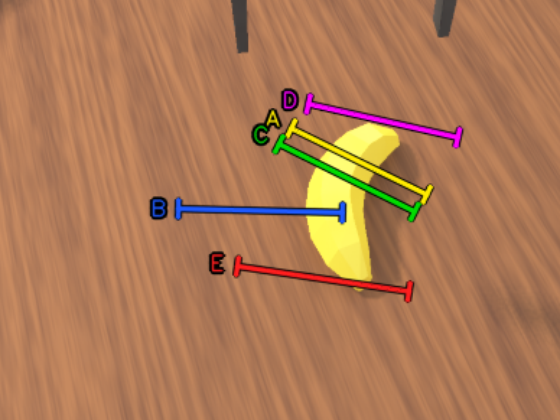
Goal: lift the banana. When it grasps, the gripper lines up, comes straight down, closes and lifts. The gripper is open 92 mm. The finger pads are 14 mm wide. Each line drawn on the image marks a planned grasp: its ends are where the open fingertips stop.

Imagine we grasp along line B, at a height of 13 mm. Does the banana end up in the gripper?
No
